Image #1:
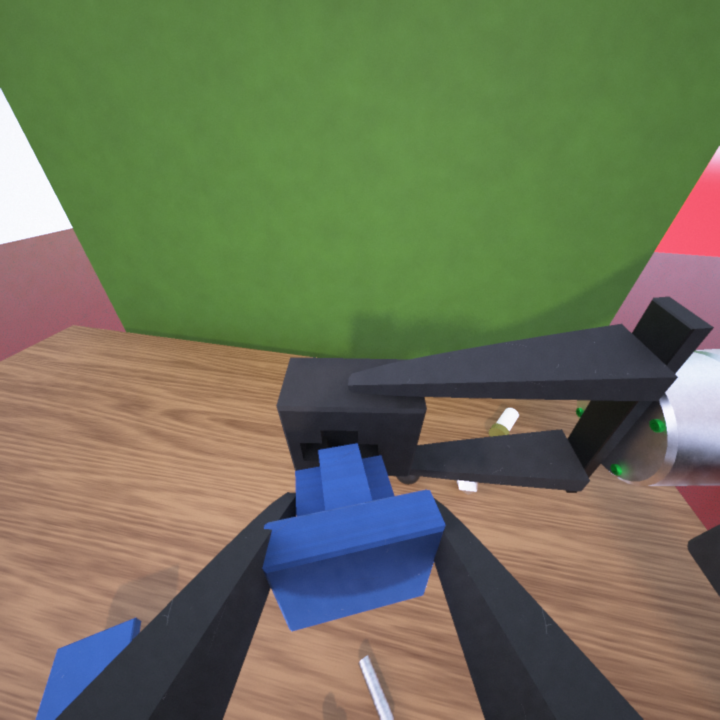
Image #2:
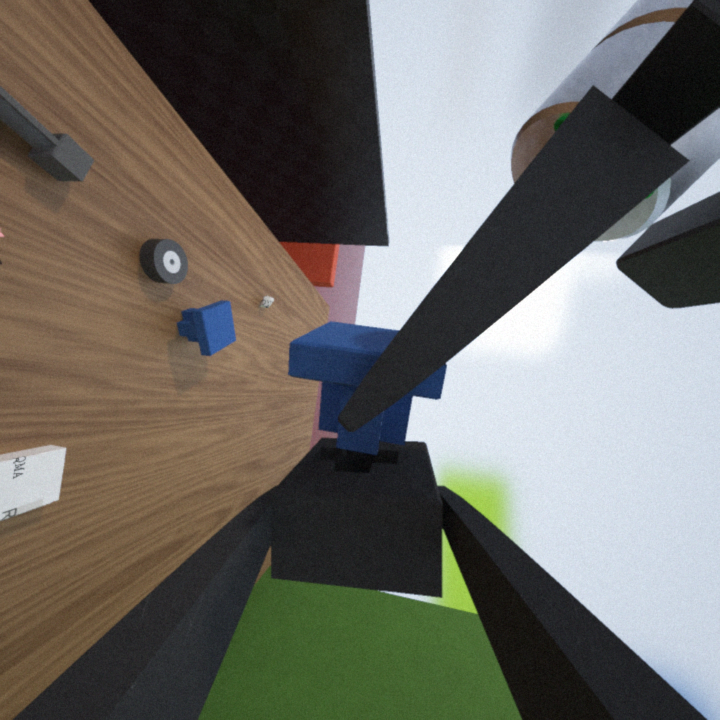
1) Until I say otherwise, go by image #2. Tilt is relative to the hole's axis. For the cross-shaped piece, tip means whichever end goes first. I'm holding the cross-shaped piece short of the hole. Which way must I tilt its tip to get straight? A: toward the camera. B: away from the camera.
A
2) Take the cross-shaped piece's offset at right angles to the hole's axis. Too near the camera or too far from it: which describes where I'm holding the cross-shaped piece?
Too near the camera.
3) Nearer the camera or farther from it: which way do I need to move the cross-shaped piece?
Farther from it.
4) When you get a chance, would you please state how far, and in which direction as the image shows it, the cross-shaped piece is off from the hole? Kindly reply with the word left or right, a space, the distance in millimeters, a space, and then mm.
right 3 mm
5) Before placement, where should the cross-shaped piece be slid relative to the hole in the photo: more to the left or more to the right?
It should be slid more to the left.
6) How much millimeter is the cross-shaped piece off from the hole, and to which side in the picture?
3 mm to the right
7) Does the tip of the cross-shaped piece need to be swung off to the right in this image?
Yes.
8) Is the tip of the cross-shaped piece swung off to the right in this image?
No.
